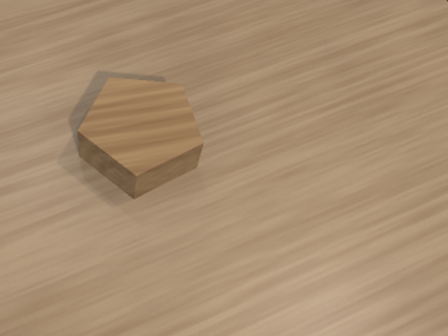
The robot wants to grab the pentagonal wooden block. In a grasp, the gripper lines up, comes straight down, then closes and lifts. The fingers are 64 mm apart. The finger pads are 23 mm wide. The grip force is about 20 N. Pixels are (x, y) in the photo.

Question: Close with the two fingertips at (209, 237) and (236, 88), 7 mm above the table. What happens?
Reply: A finger catches its edge, and pushes it aside.
